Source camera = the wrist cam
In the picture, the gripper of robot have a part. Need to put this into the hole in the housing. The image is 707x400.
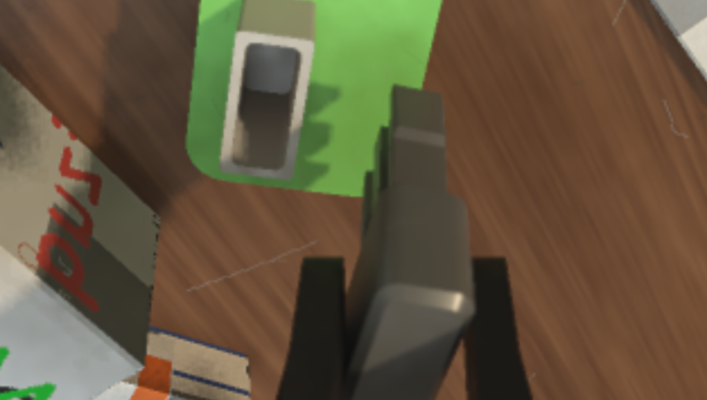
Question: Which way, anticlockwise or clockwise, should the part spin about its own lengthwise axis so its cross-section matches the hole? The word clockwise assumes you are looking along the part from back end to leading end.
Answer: anticlockwise

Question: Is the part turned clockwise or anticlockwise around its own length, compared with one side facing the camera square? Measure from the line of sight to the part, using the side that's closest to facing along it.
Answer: clockwise

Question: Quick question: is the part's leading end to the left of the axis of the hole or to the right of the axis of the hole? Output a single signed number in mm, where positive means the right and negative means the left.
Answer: +16

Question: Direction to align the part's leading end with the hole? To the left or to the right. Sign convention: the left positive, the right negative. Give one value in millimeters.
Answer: +16

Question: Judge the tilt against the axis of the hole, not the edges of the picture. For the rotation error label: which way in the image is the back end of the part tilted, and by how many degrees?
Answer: Left, 3°

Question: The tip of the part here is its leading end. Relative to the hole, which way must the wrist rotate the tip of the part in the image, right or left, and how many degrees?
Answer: Left, 3 degrees

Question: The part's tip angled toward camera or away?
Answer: toward

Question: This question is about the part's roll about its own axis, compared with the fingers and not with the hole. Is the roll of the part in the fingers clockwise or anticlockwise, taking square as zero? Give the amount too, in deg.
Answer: 14 degrees clockwise

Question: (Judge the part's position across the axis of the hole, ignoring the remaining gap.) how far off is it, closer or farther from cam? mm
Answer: farther, 1 mm

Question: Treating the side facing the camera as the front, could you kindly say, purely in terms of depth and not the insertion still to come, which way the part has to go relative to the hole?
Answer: Toward the front

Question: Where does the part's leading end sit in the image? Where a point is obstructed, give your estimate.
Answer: (401, 138)

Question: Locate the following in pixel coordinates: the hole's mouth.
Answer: (265, 108)

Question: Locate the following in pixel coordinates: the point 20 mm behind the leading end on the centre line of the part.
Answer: (401, 264)

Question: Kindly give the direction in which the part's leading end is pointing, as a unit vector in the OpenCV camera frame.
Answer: [0.00, -0.58, 0.81]

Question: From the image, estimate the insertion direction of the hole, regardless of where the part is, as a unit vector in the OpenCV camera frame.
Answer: [-0.06, -0.48, 0.87]

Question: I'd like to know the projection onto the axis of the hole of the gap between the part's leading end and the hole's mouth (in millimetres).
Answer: 4

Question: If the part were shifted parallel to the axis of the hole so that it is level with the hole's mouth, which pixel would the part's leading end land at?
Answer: (399, 118)
